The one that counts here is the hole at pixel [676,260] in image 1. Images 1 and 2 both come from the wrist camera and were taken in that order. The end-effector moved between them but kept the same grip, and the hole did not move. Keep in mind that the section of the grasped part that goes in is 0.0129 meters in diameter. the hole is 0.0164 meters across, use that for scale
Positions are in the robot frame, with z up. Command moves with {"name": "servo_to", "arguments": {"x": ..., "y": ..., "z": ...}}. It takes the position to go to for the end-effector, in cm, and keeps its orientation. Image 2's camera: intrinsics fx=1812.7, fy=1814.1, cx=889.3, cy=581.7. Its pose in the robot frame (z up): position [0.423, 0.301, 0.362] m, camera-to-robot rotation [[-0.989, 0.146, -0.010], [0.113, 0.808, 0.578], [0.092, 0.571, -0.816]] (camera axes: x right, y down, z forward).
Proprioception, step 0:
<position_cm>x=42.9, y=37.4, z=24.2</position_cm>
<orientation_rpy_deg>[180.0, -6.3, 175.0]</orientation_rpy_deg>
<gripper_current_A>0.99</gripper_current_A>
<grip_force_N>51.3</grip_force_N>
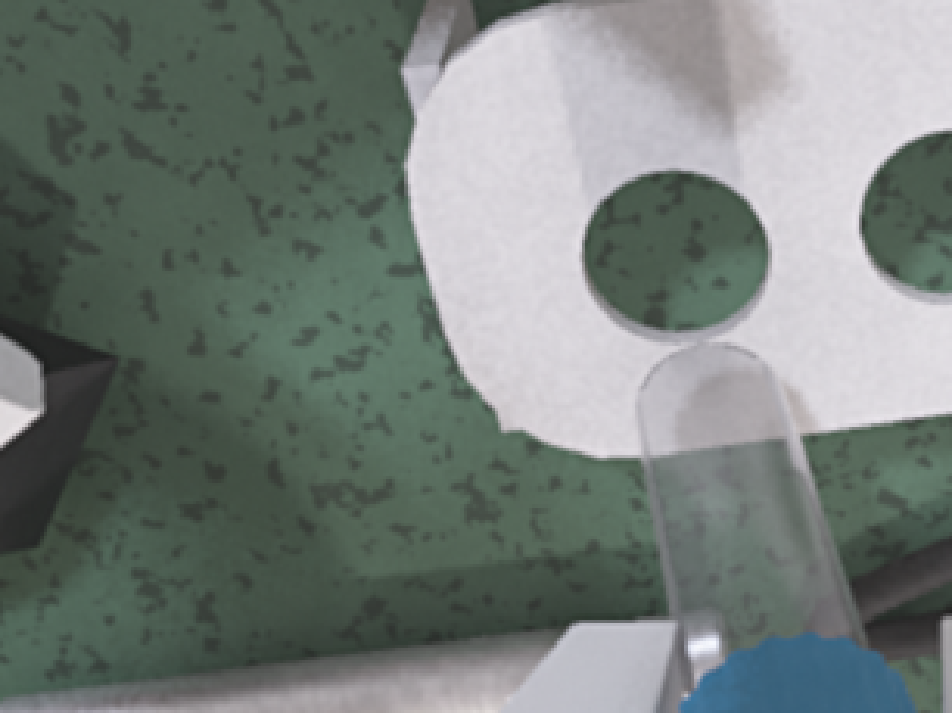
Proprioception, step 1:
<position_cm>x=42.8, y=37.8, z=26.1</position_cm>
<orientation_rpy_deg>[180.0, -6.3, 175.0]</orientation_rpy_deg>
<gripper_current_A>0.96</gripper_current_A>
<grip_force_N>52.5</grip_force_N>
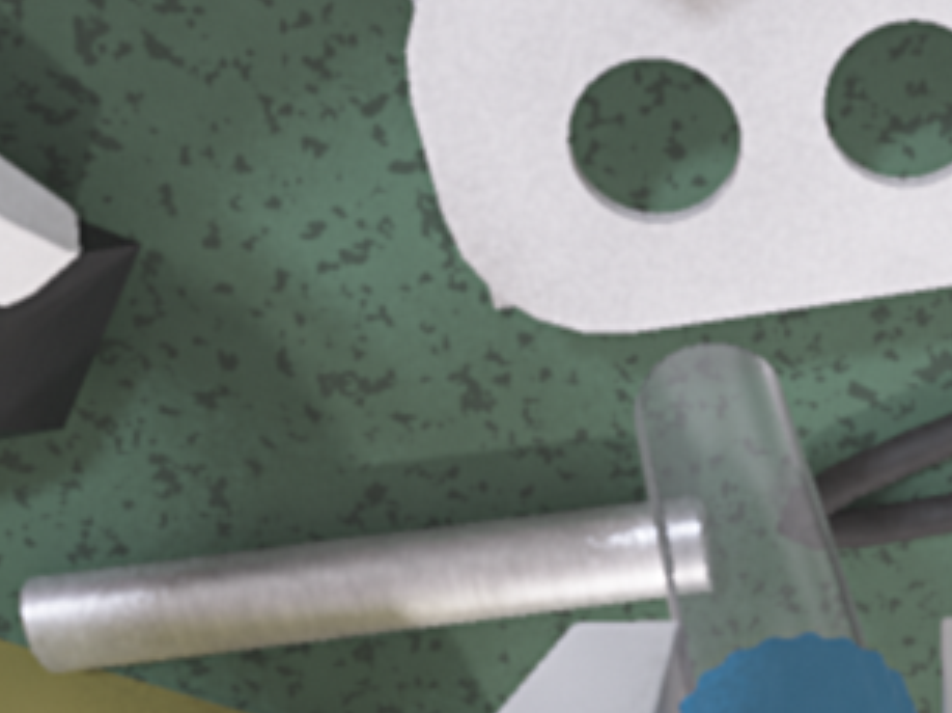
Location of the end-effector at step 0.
x=42.9, y=37.4, z=24.2

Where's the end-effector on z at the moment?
26.1

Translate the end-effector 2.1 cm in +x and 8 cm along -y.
{"name": "servo_to", "arguments": {"x": 44.9, "y": 29.8, "z": 26.1}}
